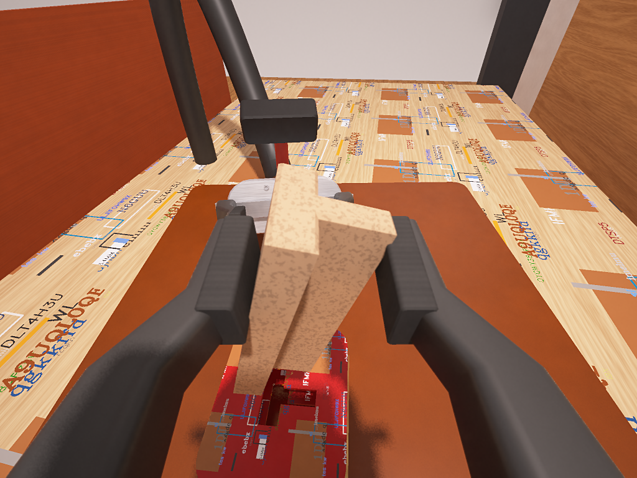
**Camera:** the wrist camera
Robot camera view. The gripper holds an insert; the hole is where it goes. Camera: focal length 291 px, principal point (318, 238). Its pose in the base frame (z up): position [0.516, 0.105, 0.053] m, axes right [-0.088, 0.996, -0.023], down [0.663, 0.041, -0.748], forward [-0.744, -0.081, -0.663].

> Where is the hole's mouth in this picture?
(288, 396)
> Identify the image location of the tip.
(275, 359)
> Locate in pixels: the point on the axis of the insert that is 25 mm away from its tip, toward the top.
(286, 333)
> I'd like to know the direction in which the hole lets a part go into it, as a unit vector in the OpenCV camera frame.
[0.02, 0.75, 0.66]
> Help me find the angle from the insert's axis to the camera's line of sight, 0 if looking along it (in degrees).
24 degrees
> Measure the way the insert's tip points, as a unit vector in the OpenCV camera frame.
[-0.27, 0.69, 0.67]
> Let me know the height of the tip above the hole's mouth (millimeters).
57.7 mm
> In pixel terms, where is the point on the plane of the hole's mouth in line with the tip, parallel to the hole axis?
(287, 405)
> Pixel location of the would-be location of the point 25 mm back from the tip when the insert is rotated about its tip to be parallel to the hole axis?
(268, 330)
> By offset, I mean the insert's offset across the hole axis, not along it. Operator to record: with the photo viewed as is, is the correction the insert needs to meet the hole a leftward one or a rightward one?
Rightward
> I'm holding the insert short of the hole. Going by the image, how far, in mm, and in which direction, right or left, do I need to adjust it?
2.2 mm, right
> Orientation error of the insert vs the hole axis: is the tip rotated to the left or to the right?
Left
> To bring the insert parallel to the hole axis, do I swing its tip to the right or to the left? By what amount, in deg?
Right, 15 degrees
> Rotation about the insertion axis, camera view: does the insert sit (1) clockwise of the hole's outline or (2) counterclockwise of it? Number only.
2
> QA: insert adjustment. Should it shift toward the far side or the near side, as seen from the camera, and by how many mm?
Far side, 4.7 mm
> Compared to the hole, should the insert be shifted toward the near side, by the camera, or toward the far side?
Toward the far side, 4.7 mm.
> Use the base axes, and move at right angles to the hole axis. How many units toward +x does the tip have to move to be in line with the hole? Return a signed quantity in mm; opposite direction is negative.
-5.2
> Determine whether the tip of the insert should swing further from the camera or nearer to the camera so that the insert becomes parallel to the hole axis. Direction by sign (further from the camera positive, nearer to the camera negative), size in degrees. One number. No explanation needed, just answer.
-8
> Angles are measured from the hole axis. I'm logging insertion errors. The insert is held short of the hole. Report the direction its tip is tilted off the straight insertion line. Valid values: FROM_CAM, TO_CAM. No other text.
FROM_CAM
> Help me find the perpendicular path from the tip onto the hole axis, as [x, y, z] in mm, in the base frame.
[-5.2, 0.1, 0.0]
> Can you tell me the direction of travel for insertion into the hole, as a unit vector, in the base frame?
[0.00, 0.00, -1.00]
